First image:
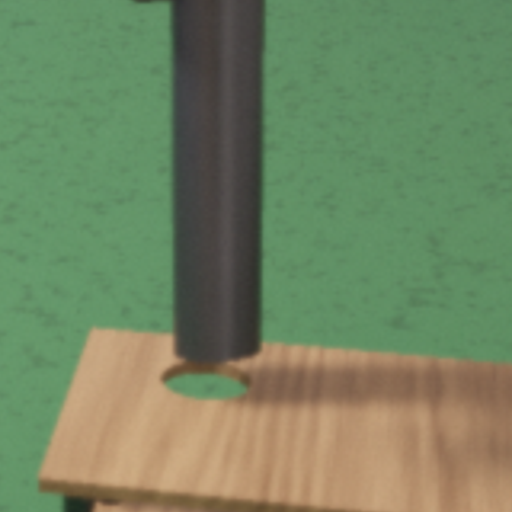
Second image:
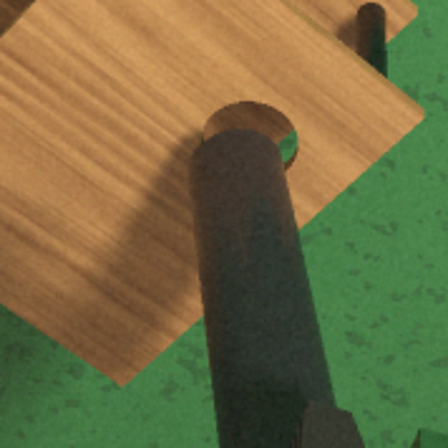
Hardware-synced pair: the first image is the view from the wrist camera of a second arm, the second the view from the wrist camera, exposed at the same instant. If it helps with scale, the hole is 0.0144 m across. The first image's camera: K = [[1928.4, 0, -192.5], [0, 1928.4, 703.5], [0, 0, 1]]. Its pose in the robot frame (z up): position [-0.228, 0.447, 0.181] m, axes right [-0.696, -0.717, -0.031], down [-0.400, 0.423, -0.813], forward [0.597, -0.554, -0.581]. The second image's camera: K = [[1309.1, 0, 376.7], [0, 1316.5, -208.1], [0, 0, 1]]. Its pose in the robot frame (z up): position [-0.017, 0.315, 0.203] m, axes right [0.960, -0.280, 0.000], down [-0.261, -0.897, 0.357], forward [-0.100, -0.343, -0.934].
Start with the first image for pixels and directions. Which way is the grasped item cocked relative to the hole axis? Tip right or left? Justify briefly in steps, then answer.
Tip at x=217, y=352
50 mm back along its center line: x=217, y=18
If it were straight, that would be at x=249, y=31
The difference has a component of 33.5 px left
At about 7.01 px/mm, that's 33.5 / 7.01 = 4.8 mm
Its back end leans asin(4.8 / 50) = 6° that way, so its tip points right
Answer: Right
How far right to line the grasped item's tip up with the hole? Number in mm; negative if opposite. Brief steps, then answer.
Tip at x=217, y=352, hole at x=206, y=380
Gap along the axis ≈ 5.4 mm
Pushed straight in, it lands at x=214, y=383
Its miss has a component of 8.3 px right
Scale that way ≈ 6.36 px/mm
Offset = 8.3 / 6.36 = 1.3 mm
Answer: -1.3
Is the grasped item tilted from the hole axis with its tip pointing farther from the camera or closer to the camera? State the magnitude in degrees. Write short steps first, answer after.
If it were straight, the grasped item would be seen about 65° from end-on
It's seen about 76° from end-on
Its back end leans 76 - 65 = 11° farther from the camera, so its tip points closer to the camera
Answer: 11° closer
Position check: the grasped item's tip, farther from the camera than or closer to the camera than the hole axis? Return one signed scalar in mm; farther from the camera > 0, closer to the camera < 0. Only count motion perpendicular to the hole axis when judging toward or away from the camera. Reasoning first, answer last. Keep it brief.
The first image: tip at x=217, y=352, hole at x=206, y=380
The second image: tip at x=235, y=168, hole at x=249, y=143
Let g be the gap along the axis, d the offset away from the first image's camera, and s the offset to the right in the first image
s ≈ 1.3 mm
In the first image it looks 4.4 mm out along the axis: 0.9 g + 0.44 d = 4.4
In the second image it looks -1.5 mm across the axis (right is positive): 0.86 d - 0.51 s = -1.5
Solving: g = 5.4 mm, d = -1.0 mm
Answer: -1.0
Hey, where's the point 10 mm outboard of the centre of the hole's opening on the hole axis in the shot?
x=211, y=322
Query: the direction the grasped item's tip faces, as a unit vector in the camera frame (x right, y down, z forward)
[0.08, 0.91, 0.40]
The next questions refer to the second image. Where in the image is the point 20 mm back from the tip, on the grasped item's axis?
x=252, y=269
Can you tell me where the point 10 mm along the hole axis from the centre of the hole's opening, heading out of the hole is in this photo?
x=243, y=186
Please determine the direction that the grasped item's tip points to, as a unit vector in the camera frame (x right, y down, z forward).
[-0.21, -0.39, 0.90]
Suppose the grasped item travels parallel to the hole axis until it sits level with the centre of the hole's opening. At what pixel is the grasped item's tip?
x=238, y=145
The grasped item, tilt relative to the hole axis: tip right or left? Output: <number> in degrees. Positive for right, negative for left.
-12
